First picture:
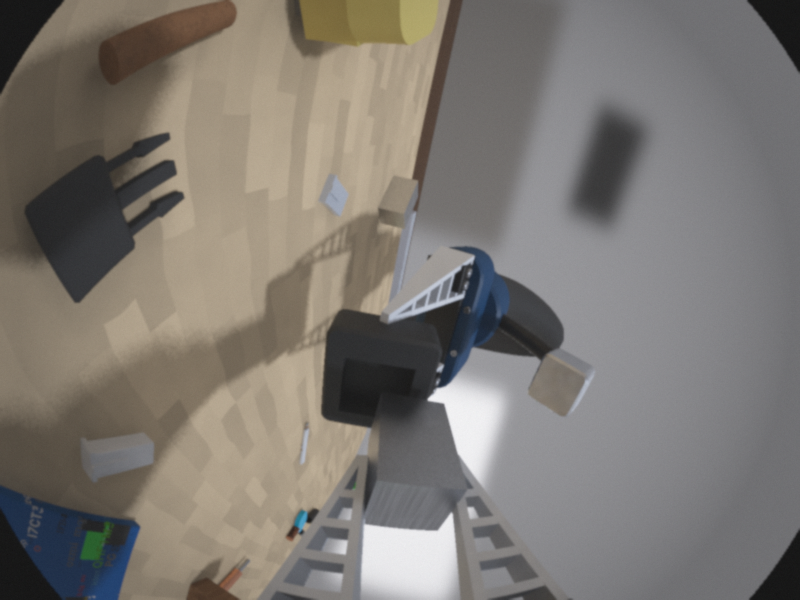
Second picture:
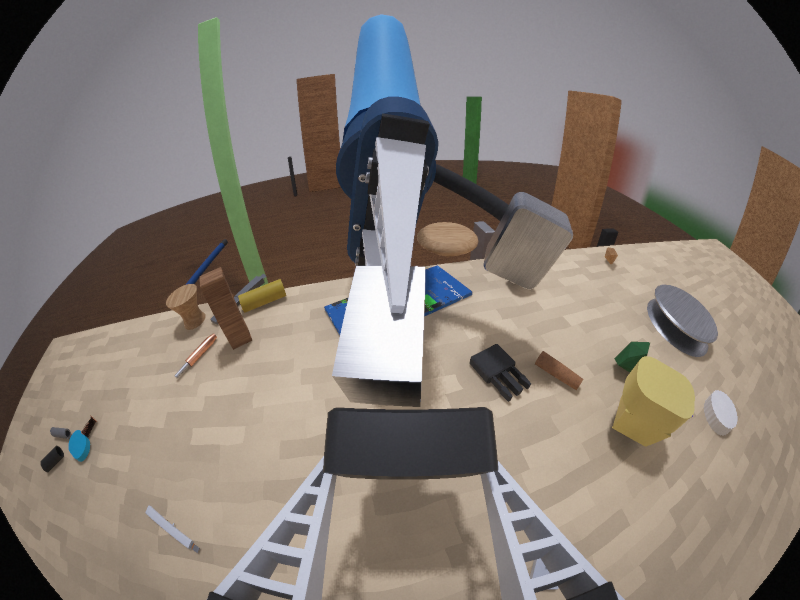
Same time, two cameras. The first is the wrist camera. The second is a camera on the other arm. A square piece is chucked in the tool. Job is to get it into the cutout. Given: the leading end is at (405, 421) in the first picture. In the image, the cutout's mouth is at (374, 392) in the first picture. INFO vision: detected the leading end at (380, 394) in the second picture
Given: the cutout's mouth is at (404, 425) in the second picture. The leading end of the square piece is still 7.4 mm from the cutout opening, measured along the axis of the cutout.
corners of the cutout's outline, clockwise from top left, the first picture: (344, 357), (416, 369), (402, 421), (338, 410)
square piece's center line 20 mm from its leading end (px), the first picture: (407, 454)
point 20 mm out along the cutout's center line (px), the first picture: (371, 423)
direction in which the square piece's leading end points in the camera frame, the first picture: [-0.04, -0.27, 0.96]
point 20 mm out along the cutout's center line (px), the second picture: (404, 376)
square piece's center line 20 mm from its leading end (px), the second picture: (386, 342)
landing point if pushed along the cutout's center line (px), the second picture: (380, 415)
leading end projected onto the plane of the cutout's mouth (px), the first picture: (404, 410)
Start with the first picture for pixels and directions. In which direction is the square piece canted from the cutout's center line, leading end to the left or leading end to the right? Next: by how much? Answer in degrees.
left, 1 degree
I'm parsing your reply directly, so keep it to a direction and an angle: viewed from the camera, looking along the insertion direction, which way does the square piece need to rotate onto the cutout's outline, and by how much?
counterclockwise 4°
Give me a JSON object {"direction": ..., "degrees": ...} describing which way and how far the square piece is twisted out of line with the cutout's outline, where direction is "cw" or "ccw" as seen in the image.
{"direction": "cw", "degrees": 4}
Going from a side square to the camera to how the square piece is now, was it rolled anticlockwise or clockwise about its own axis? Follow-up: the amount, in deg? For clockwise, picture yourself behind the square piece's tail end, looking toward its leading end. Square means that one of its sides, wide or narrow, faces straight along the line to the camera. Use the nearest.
clockwise, 18 degrees
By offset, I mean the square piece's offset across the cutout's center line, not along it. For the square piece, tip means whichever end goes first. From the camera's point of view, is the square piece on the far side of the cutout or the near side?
The far side
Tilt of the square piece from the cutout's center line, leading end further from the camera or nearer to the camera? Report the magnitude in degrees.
further, 4 degrees
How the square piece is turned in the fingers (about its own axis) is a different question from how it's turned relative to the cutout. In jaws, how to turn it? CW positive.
-14°
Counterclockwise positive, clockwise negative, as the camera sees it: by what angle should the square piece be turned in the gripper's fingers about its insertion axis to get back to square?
14°
